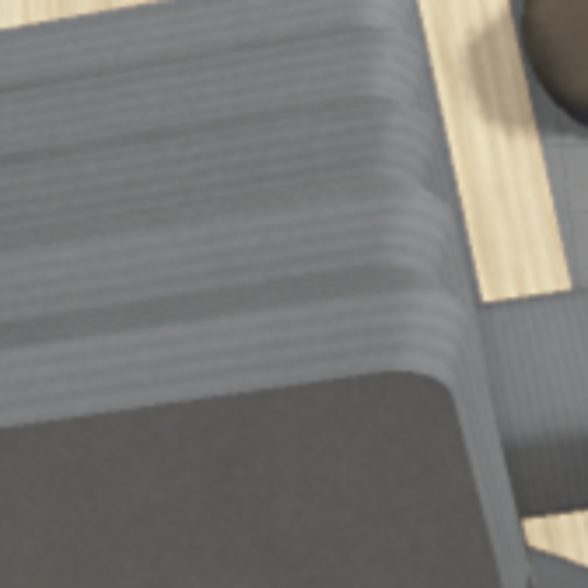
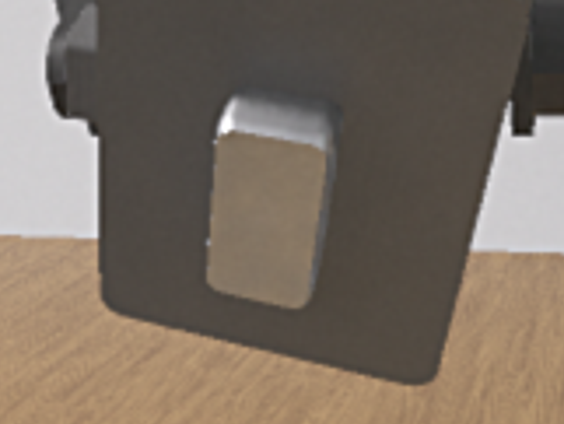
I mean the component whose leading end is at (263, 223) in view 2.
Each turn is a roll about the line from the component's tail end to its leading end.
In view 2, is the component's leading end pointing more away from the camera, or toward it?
toward
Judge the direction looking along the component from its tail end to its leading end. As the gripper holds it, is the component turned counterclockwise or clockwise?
counterclockwise
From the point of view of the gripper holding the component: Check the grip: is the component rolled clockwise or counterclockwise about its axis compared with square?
counterclockwise
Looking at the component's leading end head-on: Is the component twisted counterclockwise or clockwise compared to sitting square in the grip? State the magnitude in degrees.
clockwise, 13 degrees
